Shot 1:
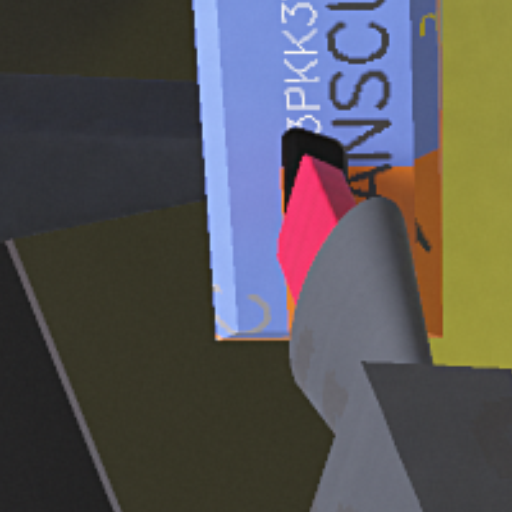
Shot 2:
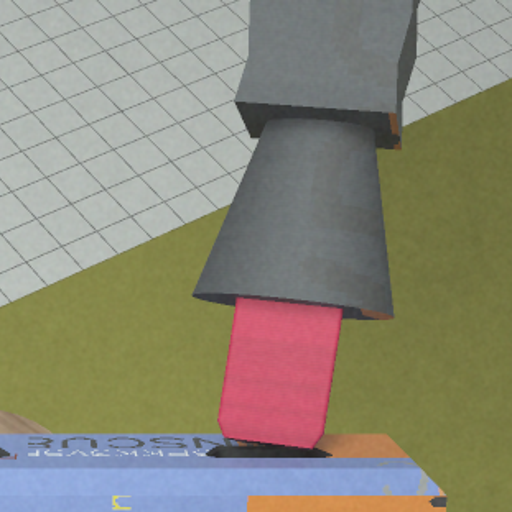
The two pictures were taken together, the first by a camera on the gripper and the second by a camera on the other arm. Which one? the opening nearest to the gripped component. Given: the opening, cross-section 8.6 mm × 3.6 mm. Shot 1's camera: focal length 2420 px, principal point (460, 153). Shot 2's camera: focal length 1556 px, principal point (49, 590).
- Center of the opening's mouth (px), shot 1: (316, 192)
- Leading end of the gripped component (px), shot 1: (307, 199)
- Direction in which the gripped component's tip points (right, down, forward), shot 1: [-0.29, -0.56, 0.78]
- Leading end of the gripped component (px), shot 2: (269, 444)
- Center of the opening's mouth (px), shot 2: (266, 451)
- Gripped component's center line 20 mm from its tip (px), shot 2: (313, 168)
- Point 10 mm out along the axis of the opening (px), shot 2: (272, 312)
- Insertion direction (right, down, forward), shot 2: [0.00, 0.95, 0.30]
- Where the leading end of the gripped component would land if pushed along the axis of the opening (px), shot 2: (269, 453)
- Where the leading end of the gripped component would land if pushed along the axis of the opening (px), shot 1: (307, 194)

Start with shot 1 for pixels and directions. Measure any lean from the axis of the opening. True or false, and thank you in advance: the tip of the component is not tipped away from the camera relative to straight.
True

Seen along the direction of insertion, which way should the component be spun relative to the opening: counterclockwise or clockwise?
It should be spun counterclockwise.

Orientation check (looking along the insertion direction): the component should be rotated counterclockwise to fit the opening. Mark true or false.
True

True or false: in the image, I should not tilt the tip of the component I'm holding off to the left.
True

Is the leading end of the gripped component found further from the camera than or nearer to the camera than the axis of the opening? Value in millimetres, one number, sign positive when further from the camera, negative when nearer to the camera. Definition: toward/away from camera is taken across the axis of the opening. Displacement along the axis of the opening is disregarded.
0.2

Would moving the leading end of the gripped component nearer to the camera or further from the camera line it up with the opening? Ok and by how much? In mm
0.2 mm nearer

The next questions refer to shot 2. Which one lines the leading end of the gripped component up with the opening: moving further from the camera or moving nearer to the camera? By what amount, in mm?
0.5 mm further

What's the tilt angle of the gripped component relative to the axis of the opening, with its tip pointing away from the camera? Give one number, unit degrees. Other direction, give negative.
-17

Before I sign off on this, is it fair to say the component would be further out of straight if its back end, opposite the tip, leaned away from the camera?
Yes

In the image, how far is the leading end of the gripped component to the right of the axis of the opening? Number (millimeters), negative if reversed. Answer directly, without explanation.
0.2
